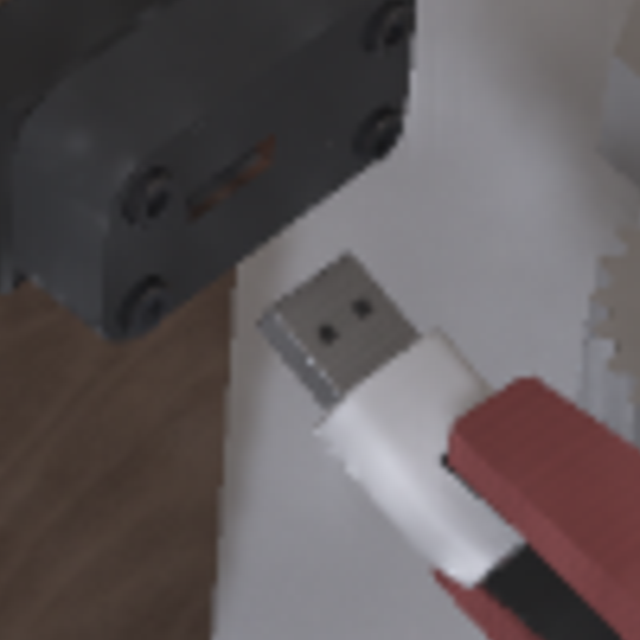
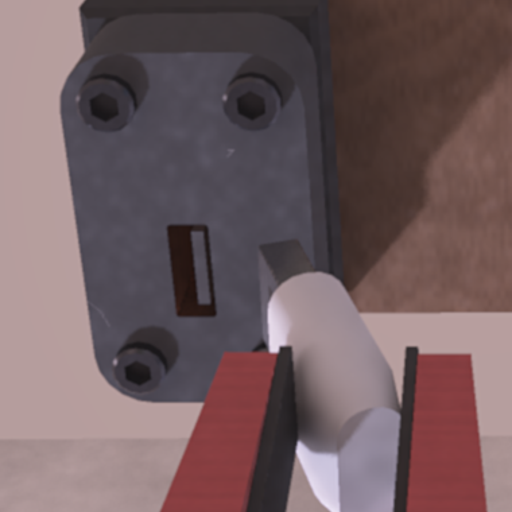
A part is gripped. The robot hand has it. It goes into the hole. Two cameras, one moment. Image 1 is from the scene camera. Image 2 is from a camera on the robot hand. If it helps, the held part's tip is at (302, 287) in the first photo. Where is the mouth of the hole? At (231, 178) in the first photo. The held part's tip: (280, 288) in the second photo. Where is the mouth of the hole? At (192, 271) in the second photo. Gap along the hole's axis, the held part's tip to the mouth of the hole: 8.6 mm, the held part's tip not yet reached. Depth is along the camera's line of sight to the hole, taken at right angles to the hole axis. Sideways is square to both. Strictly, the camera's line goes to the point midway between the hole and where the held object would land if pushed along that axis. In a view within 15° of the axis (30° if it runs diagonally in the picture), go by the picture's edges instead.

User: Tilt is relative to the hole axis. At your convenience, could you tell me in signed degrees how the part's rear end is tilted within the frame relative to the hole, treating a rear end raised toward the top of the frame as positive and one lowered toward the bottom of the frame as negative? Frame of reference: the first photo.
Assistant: -13°
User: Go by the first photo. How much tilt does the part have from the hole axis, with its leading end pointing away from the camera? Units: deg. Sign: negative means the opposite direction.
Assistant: -17
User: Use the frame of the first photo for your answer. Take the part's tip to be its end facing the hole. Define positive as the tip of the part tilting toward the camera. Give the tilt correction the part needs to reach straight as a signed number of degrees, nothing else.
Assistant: -17
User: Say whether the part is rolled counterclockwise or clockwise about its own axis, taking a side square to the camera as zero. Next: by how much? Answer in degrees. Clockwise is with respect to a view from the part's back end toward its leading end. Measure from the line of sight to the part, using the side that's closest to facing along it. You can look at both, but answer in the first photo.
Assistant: Clockwise, 31°
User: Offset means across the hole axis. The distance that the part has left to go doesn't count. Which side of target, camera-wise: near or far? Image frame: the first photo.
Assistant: Far.
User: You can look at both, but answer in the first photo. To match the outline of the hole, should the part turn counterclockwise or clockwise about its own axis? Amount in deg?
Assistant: Counterclockwise, 1°
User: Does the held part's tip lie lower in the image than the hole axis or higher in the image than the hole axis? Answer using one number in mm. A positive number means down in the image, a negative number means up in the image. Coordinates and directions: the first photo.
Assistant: 4.4
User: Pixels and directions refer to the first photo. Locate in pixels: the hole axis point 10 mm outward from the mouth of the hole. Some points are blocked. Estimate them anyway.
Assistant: (301, 232)
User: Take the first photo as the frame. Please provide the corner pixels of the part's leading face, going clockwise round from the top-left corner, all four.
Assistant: (267, 307), (350, 249), (336, 268), (254, 326)
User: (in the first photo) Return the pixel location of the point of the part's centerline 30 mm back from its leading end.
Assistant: (490, 514)
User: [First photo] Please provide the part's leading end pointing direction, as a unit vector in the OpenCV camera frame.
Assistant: [-0.65, -0.72, 0.25]
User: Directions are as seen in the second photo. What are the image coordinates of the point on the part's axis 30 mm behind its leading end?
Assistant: (358, 442)
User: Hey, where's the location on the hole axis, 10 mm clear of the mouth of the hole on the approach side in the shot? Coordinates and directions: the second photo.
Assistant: (175, 315)
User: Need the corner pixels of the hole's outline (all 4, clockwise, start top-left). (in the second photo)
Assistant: (166, 224), (208, 224), (217, 317), (176, 317)
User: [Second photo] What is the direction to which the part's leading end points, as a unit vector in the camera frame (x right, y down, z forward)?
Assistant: [-0.35, -0.41, 0.84]
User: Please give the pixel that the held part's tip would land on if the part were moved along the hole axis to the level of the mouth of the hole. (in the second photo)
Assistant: (289, 251)
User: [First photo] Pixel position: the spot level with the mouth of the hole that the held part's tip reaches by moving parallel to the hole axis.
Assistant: (243, 242)
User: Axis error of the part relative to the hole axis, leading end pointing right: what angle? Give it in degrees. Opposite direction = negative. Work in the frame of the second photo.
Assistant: -20
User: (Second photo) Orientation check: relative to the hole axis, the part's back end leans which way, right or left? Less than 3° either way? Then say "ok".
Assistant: Right
